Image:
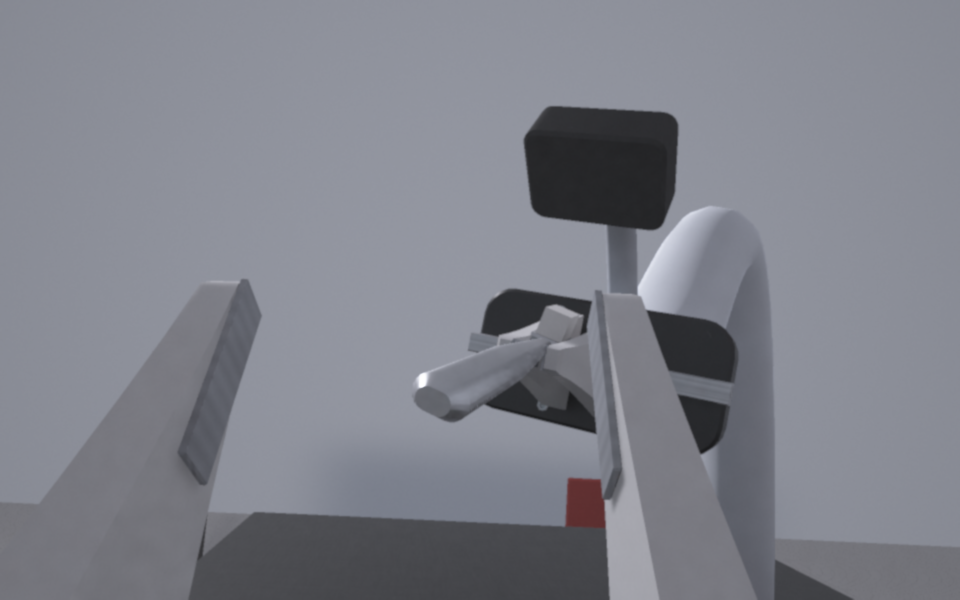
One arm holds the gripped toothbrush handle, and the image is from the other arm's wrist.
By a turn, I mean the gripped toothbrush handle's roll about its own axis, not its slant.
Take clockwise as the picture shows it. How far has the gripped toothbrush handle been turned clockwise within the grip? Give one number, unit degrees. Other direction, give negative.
14
